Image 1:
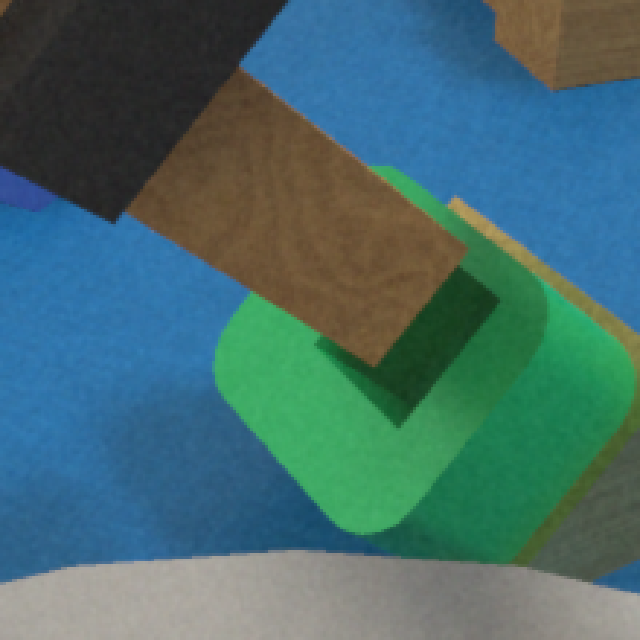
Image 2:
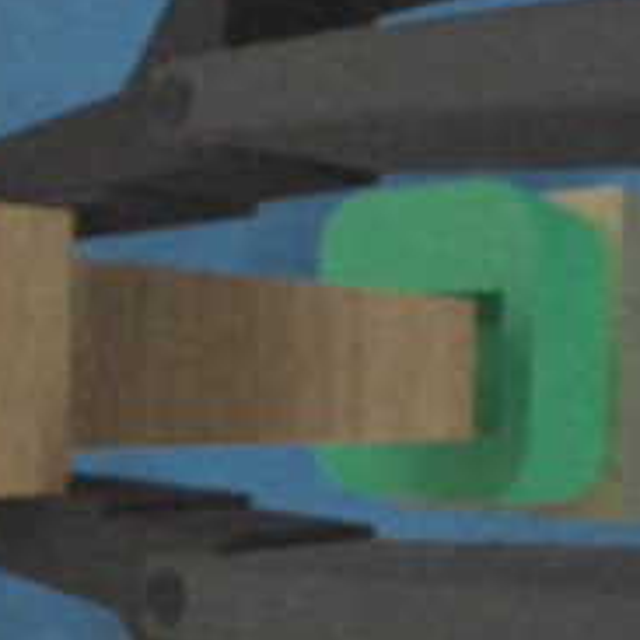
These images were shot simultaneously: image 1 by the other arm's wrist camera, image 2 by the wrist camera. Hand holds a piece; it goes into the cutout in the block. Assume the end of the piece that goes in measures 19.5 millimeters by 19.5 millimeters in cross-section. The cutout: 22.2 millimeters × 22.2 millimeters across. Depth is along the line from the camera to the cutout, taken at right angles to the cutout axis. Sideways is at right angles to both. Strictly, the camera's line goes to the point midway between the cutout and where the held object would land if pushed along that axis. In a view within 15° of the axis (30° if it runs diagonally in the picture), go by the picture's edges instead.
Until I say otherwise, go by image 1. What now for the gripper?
Tilt the piece's rear end 3° away from the camera, pivoting on its tip. Move the piece 4.1 mm down in the image and 2.1 mm away from the camera. Then guide it straight in.
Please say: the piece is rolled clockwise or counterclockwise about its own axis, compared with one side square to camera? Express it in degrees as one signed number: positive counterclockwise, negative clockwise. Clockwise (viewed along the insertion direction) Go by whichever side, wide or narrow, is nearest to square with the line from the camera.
-5
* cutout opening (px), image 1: (403, 323)
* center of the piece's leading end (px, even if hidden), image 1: (383, 273)
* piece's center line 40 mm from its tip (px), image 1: (196, 141)
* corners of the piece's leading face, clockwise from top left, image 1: (387, 192), (463, 254), (379, 358), (309, 290)
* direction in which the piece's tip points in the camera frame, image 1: [0.58, 0.40, 0.71]
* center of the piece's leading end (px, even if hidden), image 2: (422, 368)
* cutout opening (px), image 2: (442, 363)
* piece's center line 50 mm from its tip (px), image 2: (177, 359)
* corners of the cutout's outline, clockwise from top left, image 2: (388, 295), (503, 289), (498, 437), (384, 432)
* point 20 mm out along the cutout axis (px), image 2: (364, 352)
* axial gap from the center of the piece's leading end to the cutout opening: 11.3 mm
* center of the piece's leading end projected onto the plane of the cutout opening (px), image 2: (464, 374)
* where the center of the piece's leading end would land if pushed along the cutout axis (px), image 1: (429, 305)
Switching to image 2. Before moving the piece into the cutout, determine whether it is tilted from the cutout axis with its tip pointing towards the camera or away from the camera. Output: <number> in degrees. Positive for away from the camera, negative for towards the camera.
0
